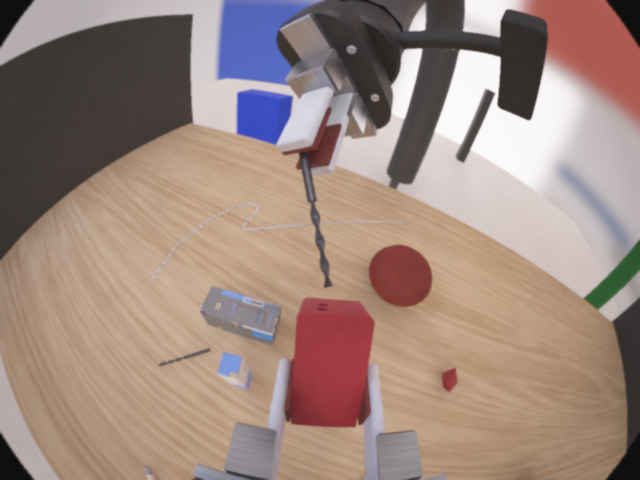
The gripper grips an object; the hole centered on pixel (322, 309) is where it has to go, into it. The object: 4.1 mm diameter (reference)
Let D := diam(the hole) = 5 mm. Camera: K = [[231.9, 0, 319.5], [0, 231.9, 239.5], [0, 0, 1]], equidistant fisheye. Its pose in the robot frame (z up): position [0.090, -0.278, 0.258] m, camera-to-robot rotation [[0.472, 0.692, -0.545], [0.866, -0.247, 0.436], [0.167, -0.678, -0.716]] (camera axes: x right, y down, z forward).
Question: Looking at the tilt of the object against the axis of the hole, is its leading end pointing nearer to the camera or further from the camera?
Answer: further

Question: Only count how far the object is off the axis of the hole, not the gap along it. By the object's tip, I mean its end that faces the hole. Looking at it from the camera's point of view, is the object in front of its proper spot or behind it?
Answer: behind

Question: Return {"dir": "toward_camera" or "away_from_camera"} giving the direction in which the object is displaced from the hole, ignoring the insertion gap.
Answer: {"dir": "away_from_camera"}

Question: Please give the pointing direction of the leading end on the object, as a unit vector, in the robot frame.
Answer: [0.77, -0.08, -0.64]

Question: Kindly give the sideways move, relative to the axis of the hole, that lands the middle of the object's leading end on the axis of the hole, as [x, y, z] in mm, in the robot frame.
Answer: [0.6, -2.9, 2.1]

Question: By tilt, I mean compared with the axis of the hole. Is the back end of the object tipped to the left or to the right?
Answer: left

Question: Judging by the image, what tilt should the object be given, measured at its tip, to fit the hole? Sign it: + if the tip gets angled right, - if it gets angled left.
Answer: -15°

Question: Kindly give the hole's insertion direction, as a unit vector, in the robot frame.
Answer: [0.67, -0.33, -0.66]

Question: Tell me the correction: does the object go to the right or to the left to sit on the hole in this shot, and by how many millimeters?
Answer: To the left, 2 millimeters

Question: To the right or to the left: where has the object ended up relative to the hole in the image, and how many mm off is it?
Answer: To the right, 2 mm

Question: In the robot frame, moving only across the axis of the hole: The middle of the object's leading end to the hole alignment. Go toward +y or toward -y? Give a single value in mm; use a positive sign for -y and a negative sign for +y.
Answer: 3
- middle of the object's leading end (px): [328, 286]
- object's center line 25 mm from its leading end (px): [317, 228]
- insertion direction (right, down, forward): [-0.08, 1.00, -0.04]
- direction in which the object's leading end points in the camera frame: [0.19, 0.98, 0.00]
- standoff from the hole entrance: 9 mm
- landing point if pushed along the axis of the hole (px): [326, 307]
